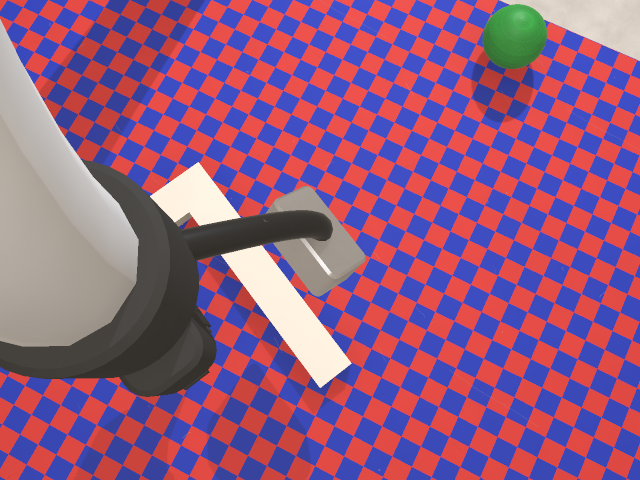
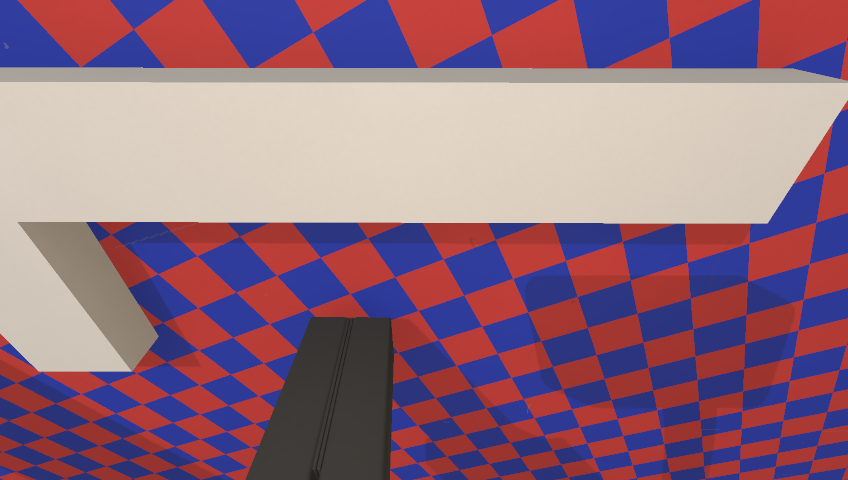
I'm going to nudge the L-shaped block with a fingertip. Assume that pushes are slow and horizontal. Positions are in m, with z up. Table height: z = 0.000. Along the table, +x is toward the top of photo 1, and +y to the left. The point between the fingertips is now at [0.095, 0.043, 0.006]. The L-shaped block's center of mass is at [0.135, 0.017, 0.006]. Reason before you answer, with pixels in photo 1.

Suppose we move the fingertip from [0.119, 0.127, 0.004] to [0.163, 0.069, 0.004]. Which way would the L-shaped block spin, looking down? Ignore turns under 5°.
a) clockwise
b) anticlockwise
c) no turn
Center of mass: [234, 260]
Path: [67, 285] to [158, 219]
Looking along the push, its line passes 0.055 m left of the center of mass.
Pushing on the left turns it clockwise.
Answer: a
